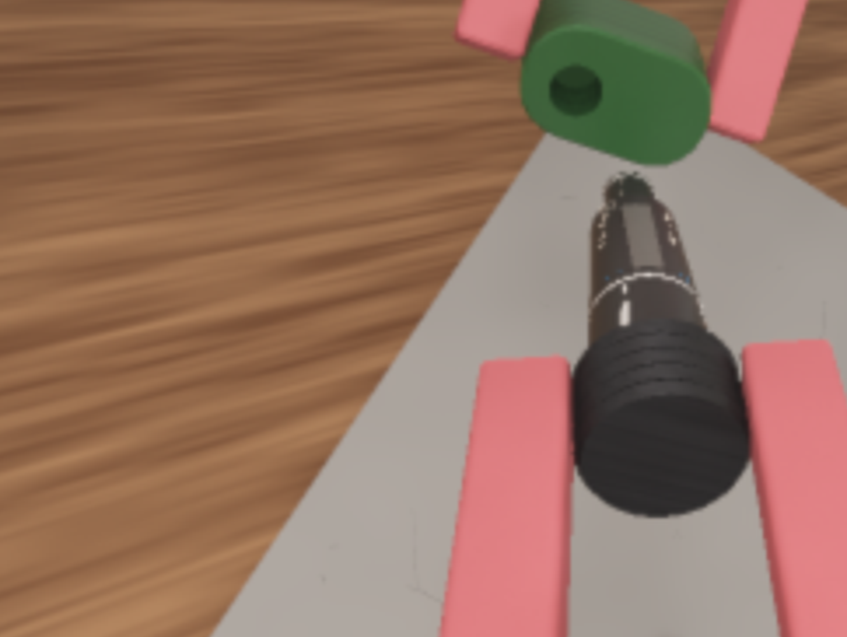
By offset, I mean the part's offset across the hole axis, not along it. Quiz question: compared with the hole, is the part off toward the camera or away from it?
Away from it

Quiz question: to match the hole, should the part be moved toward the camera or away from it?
Toward it

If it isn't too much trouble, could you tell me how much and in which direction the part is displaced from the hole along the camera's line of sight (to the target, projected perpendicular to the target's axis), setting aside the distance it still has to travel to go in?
13.6 mm away from the camera

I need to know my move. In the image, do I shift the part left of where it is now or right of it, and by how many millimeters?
Left of it, 7.4 mm

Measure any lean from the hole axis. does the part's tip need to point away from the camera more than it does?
yes

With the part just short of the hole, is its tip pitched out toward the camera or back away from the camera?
Out toward the camera
